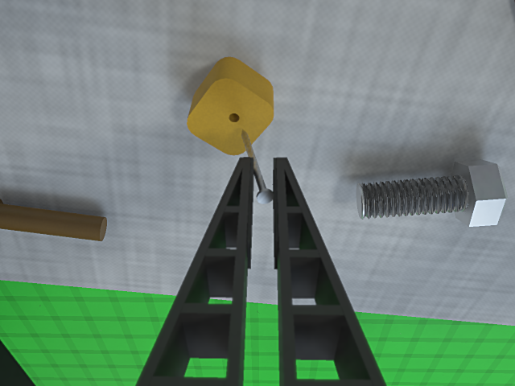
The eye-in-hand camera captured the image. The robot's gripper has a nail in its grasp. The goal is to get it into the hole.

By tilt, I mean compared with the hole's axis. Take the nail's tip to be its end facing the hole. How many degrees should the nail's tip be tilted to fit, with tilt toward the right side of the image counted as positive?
13°

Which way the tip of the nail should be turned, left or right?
It should be turned to the right.

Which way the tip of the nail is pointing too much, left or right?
It points too much to the left.

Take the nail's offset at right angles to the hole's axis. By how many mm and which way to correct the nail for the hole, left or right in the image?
3.4 mm left

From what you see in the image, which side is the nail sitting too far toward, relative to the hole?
The right

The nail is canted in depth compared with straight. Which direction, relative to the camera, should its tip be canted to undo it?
Toward the camera

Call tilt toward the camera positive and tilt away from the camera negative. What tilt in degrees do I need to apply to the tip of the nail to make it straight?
+2°

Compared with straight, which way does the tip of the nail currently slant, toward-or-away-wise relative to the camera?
Away from the camera

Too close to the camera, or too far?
Too far.

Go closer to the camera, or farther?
Closer.
